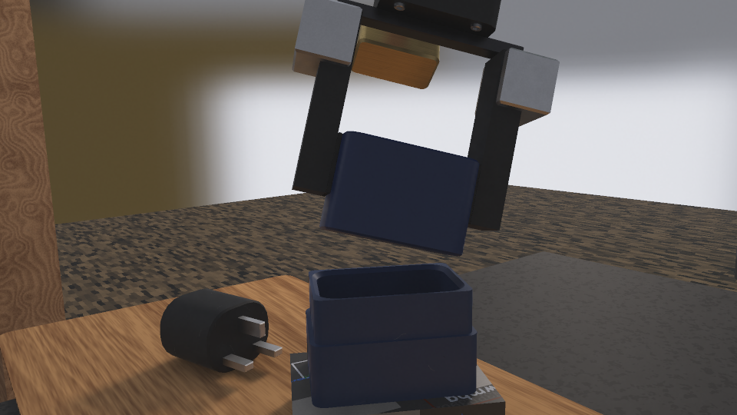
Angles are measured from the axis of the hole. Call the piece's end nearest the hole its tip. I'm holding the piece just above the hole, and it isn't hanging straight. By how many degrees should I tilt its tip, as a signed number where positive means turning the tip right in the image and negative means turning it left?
12.2°
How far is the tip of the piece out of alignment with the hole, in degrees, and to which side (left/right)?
12.2 degrees, left
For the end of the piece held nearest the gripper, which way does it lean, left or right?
right
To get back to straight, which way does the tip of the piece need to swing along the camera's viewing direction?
Away from the camera
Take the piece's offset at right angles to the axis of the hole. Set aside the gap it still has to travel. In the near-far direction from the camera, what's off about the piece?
It's too near the camera.
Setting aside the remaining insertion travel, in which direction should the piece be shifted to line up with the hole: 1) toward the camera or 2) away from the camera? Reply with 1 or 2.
2
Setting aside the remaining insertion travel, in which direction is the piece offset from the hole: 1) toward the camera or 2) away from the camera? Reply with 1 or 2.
1
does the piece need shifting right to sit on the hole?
no
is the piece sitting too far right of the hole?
yes
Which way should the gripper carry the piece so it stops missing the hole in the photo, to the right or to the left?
It should carry it to the left.
